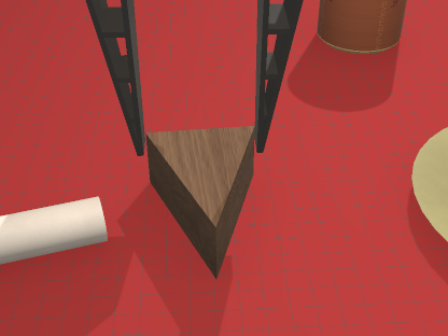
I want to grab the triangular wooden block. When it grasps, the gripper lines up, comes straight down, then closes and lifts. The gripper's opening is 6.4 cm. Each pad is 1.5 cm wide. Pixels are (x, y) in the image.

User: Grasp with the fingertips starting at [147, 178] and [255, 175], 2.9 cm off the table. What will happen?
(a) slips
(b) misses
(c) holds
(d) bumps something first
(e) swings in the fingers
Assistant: c
